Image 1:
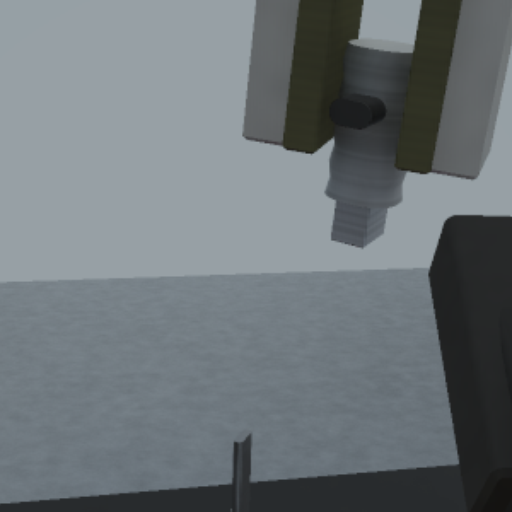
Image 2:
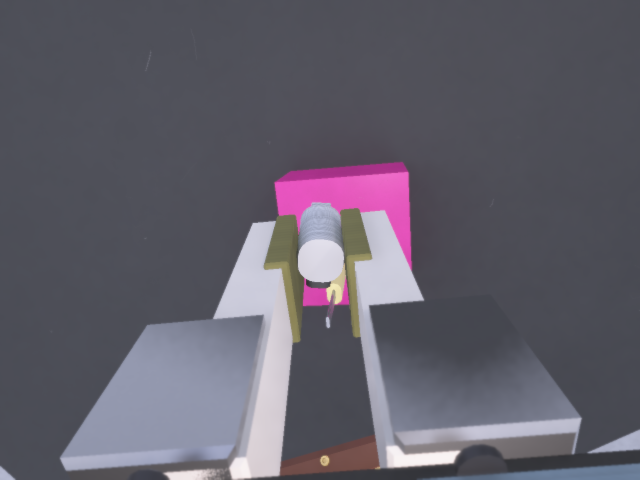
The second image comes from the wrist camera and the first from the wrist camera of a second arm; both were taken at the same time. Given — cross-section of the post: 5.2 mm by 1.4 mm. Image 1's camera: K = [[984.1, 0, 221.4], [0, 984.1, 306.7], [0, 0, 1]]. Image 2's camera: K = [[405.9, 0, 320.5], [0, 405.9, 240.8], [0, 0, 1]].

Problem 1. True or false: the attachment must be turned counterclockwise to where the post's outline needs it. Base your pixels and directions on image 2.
True
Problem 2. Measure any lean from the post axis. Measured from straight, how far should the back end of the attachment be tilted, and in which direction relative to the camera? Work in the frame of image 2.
4.1°, toward the camera
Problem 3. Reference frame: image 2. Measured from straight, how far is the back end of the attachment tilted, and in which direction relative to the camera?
4.1°, away from the camera
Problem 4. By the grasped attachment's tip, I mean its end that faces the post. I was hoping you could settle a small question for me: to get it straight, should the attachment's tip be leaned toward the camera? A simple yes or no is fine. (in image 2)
No
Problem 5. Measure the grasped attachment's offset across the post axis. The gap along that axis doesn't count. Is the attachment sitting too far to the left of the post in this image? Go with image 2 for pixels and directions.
Yes
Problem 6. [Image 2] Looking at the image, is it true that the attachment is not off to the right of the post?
Yes
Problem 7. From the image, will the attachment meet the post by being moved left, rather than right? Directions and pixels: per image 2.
No
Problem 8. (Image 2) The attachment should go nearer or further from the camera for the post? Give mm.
Further, 50.3 mm.
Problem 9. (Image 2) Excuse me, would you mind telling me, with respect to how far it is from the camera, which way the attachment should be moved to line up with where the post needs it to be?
Farther from the camera
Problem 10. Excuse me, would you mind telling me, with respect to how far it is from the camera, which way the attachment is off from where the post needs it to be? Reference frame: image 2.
Too near the camera
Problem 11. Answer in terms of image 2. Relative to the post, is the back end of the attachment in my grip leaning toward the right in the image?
Yes
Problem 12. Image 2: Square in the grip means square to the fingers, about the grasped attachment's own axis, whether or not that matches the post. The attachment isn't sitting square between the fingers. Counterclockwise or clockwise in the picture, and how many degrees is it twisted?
Clockwise, 9.4°
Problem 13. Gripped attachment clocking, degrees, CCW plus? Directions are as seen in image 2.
-9.4°
